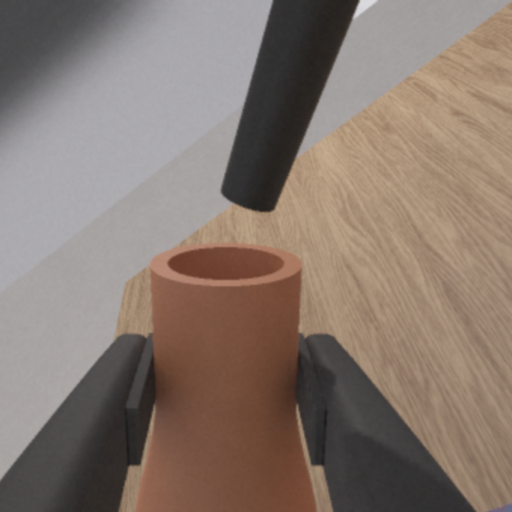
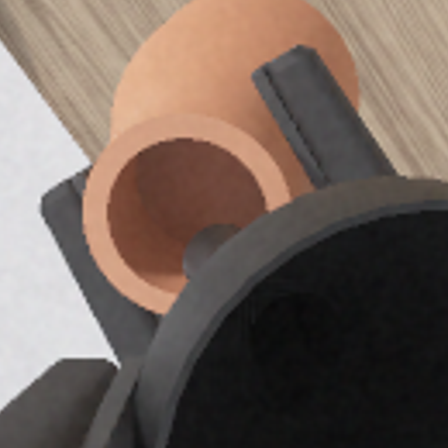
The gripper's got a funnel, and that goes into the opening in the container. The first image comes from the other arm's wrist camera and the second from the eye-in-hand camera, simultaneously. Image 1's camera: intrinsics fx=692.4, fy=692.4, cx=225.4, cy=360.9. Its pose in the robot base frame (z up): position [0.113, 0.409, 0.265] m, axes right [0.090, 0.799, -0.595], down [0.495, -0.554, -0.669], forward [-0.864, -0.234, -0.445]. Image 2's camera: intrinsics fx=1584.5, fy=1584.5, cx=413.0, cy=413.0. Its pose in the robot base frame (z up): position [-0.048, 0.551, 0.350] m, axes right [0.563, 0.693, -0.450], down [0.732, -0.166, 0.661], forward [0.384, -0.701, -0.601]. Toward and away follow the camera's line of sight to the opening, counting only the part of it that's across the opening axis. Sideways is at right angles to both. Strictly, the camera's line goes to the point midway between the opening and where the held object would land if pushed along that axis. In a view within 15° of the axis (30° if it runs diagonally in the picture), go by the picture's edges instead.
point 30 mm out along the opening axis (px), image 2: (154, 282)
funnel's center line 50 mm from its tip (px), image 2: (343, 386)
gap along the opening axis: 12.4 mm
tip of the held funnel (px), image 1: (247, 198)
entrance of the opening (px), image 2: (187, 218)
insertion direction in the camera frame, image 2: [-0.01, -0.36, 0.93]
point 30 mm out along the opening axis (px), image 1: (225, 83)
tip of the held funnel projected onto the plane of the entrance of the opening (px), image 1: (247, 270)

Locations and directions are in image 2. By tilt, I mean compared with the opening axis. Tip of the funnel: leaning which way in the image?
Left

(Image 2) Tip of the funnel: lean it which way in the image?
Right
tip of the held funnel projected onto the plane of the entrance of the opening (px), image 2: (231, 236)

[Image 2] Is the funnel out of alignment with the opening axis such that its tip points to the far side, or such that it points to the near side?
far side

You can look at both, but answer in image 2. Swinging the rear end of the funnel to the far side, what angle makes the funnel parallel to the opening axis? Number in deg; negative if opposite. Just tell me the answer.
9

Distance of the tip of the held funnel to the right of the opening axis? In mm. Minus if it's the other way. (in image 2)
6.1
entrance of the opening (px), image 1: (225, 262)
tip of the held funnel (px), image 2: (221, 261)
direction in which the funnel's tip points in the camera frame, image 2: [-0.34, -0.32, 0.88]
